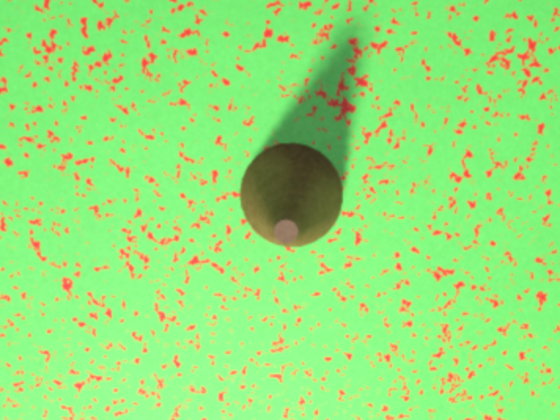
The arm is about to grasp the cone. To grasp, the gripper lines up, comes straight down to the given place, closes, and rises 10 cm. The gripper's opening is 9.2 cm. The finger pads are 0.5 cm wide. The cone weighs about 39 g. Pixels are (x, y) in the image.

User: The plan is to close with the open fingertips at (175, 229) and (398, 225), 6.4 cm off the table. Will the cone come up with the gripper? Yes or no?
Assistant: Yes
